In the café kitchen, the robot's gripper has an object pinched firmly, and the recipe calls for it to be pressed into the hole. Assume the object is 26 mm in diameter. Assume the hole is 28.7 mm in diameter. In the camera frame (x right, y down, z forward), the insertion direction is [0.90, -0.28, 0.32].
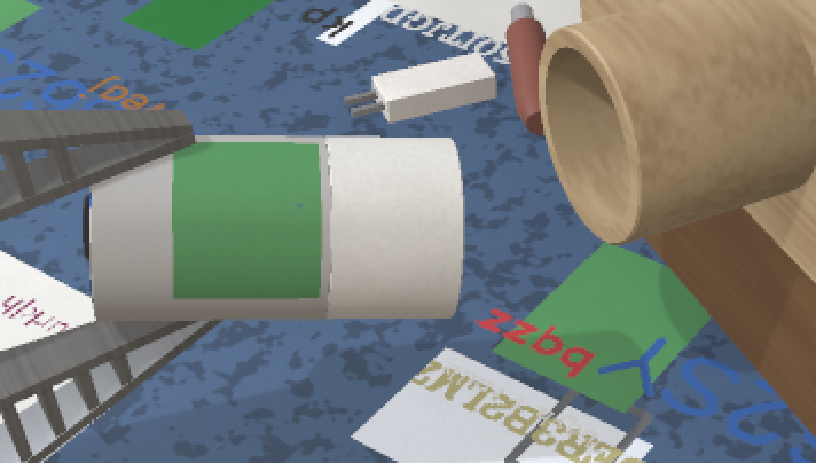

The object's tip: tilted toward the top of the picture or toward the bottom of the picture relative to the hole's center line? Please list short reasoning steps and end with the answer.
Tip at (451, 227)
50 mm back along its center line: (94, 227)
If it were straight, that would be at (110, 330)
The difference has a component of 104.1 px toward the top of the picture
At about 7.34 px/mm, that's 104.1 / 7.34 = 14.2 mm
Its tail end leans asin(14.2 / 50) = 16° that way, so its tip points toward the bottom of the picture
Final answer: down

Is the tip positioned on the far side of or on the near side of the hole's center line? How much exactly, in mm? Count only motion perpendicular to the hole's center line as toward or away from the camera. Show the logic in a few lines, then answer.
Tip at (451, 227), hole at (586, 138)
Gap along the axis ≈ 27.4 mm
Pushed straight in, it lands at (619, 177)
Its miss has a component of 21.2 px to the near side
Scale that way ≈ 2.52 px/mm
Offset = 21.2 / 2.52 = 8.4 mm
Final answer: 8.4 mm to the near side

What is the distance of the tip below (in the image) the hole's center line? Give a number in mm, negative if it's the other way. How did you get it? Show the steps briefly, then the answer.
Tip at (451, 227), hole at (586, 138)
Gap along the axis ≈ 27.4 mm
Pushed straight in, it lands at (619, 177)
Its miss has a component of 47.2 px toward the bottom of the picture
Scale that way ≈ 6.58 px/mm
Offset = 47.2 / 6.58 = 7.2 mm
Final answer: 7.2

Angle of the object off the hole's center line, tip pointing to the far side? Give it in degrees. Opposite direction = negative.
-8

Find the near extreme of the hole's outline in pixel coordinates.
(621, 126)

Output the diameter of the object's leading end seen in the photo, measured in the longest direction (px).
180

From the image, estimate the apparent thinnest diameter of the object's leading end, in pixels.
27

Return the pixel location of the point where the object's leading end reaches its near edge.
(466, 221)

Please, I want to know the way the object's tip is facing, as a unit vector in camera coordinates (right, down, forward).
[0.98, 0.00, 0.19]

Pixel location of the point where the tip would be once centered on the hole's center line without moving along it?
(422, 185)

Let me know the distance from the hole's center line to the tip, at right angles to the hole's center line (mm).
11.1
